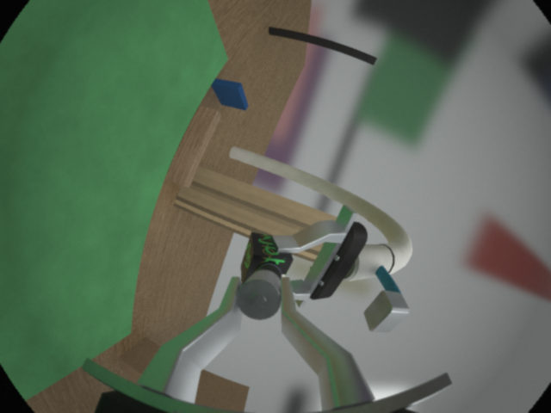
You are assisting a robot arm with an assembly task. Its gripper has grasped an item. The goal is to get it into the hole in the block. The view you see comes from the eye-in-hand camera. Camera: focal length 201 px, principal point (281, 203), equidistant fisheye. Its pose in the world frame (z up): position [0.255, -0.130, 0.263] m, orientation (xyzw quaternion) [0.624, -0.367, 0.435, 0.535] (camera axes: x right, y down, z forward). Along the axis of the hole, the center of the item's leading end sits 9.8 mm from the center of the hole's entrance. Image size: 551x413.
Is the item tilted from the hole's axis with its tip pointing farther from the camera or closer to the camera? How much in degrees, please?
37° farther
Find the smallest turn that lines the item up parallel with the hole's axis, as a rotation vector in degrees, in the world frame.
[24, 0, 30]
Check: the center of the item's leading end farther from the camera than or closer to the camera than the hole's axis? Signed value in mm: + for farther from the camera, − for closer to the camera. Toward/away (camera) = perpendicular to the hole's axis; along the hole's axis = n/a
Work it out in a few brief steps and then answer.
Tip at (269, 275), hole at (267, 270)
Gap along the axis ≈ 9.8 mm
Pushed straight in, it lands at (267, 266)
Its miss has a component of 4.3 px closer to the camera
Scale that way ≈ 0.92 px/mm
Offset = 4.3 / 0.92 = 4.7 mm
Final answer: -4.7
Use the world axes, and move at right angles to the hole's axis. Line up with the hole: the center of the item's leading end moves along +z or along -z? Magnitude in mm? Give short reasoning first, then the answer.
Move right ≈ -0.8 mm, along [0.51, -0.09, 0.86]
Move farther from the camera ≈ 4.6 mm, along [-0.73, -0.58, 0.37]
z: -0.8 × 0.86 + 4.6 × 0.37 = 1.0 mm
Final answer: 1.0 mm +z
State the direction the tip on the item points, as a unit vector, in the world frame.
[-0.03, -1.00, 0.03]
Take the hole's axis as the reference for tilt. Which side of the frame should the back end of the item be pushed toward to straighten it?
Right
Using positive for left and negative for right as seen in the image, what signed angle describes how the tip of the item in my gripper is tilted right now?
-6°
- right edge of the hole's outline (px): (279, 268)
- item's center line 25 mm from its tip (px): (266, 281)
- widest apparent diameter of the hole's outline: 24 px
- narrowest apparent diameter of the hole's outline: 17 px
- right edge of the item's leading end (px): (281, 273)
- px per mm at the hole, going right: 1.3
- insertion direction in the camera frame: [-0.18, -0.42, 0.89]
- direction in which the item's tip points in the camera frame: [0.01, 0.19, 0.98]
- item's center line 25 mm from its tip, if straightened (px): (274, 302)
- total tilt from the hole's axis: 38°
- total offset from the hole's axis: 4.7 mm
